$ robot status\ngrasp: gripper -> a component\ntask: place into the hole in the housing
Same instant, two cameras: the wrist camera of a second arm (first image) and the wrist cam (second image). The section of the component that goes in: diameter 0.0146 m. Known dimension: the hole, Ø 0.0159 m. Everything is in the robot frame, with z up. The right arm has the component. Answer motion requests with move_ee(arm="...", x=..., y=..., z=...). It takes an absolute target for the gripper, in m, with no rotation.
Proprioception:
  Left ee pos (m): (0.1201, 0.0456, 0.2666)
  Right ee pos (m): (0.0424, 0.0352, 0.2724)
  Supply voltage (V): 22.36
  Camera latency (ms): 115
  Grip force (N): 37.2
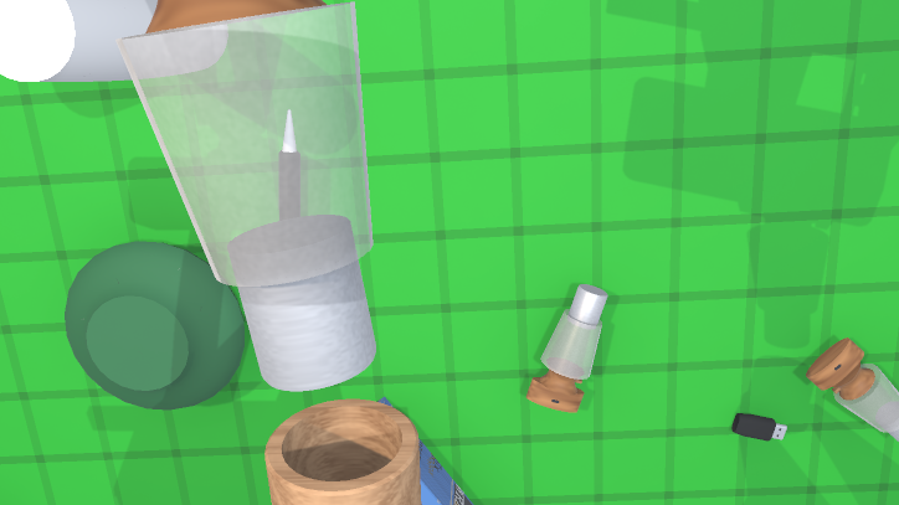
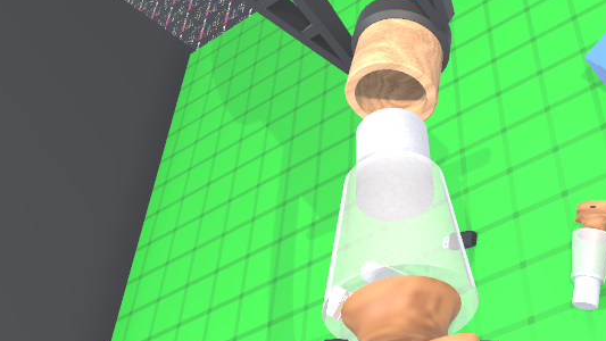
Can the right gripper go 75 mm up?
move_ee(arm="right", x=0.0424, y=0.0352, z=0.3474)

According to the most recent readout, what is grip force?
37.2 N
